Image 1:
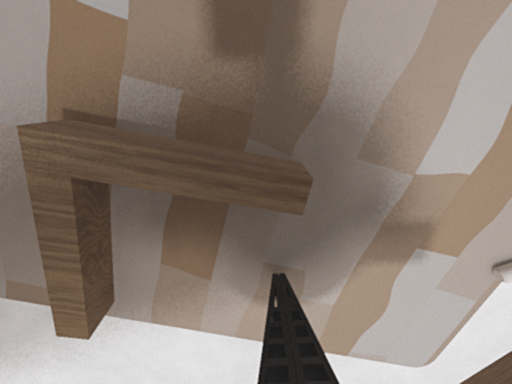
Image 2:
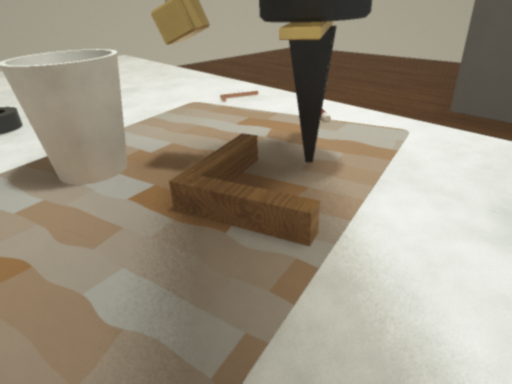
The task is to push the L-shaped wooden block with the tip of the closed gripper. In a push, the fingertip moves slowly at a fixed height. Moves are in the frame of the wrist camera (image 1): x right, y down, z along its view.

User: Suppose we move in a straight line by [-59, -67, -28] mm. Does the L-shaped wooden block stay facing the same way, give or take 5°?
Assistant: No

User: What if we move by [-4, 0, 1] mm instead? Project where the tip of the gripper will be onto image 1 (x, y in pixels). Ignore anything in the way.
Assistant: [271, 277]
